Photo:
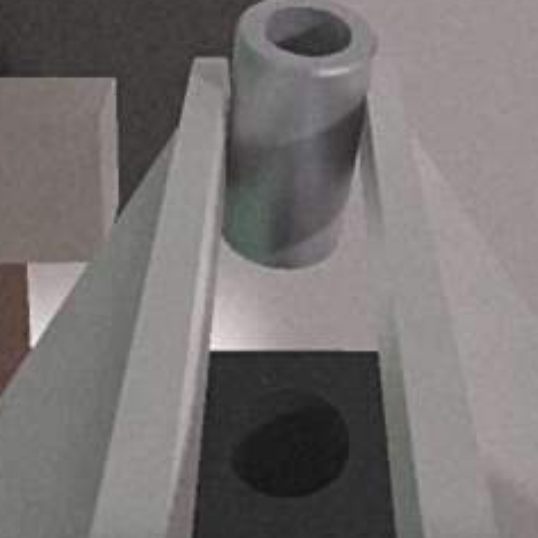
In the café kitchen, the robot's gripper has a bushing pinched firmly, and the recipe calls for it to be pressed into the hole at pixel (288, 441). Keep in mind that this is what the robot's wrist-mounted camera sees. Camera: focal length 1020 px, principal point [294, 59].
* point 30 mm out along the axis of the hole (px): [288, 268]

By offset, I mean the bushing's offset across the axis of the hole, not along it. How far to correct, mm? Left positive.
-0.8 mm

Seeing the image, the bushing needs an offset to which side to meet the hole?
The right
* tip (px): [280, 223]

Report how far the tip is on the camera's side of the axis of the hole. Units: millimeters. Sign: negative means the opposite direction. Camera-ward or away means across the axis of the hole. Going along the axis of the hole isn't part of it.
-12.4

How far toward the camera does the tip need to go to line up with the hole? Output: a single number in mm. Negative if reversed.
12.4
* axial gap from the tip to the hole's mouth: 24.6 mm

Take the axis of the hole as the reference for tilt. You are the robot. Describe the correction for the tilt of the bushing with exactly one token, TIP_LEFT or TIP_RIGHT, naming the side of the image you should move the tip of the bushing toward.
TIP_RIGHT

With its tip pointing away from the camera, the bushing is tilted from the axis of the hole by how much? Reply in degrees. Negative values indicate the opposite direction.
0
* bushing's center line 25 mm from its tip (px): [304, 50]
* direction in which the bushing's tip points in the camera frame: [-0.11, 0.82, 0.57]
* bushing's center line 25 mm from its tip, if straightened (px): [279, 49]
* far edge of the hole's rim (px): [288, 390]
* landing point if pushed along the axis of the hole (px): [282, 359]
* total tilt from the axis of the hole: 6 degrees
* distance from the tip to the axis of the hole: 12.4 mm
